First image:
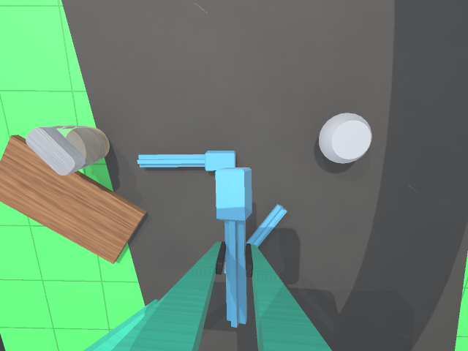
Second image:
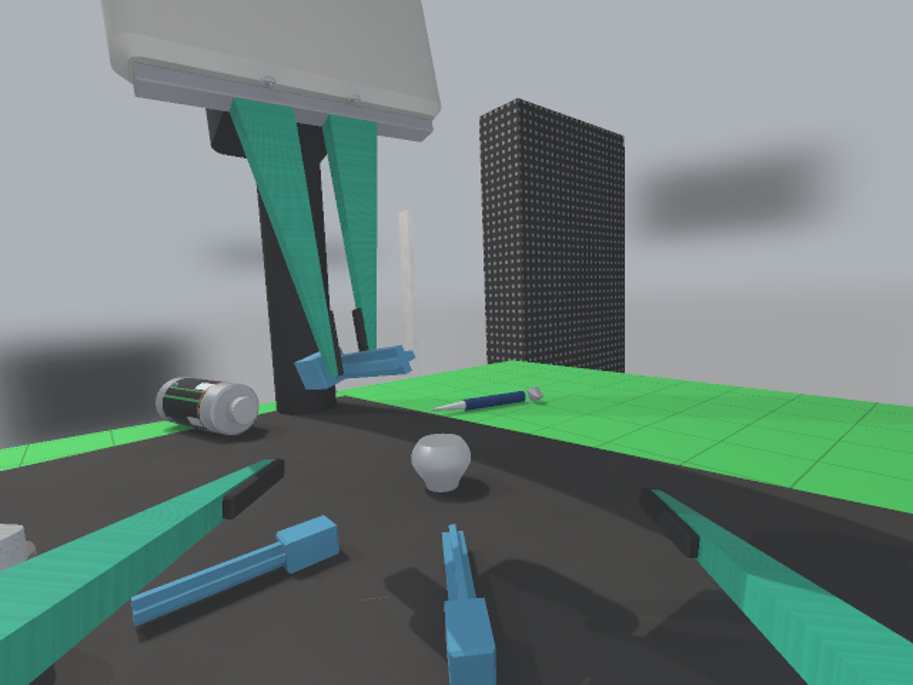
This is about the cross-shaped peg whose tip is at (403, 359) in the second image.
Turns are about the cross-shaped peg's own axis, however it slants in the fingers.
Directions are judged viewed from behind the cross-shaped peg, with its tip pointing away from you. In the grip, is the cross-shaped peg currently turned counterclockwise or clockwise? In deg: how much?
clockwise, 16°
